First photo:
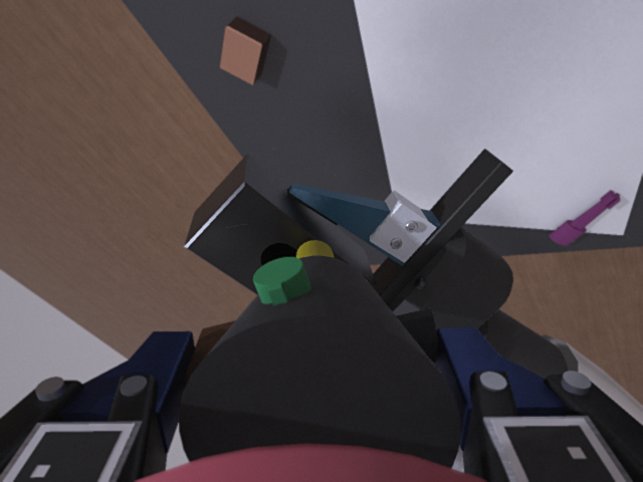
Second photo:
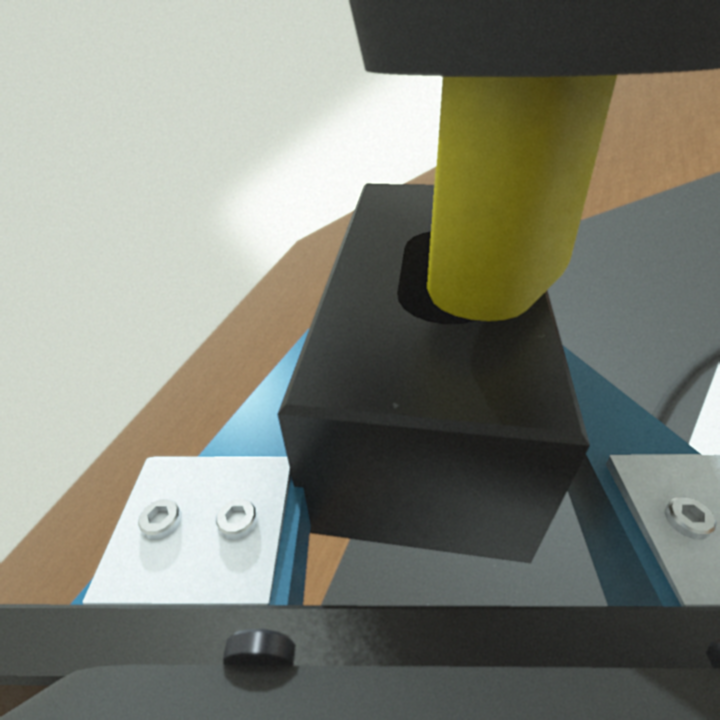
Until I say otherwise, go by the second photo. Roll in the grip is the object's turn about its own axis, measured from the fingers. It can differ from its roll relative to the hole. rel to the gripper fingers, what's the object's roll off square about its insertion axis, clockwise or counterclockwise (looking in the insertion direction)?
counterclockwise
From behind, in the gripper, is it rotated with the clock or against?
against
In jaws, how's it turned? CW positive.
-15°
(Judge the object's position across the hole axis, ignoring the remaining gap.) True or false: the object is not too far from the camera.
True
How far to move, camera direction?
4.8 mm away from the camera.
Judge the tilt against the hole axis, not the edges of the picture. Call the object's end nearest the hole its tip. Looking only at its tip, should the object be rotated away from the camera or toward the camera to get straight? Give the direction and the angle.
Away from the camera, 7°
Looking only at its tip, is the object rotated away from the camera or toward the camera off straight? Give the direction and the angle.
Toward the camera, 7°
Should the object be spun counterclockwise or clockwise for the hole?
Counterclockwise
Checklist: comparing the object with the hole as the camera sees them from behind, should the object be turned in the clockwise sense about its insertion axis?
No
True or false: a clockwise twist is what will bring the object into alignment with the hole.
False
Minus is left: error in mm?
6.7 mm
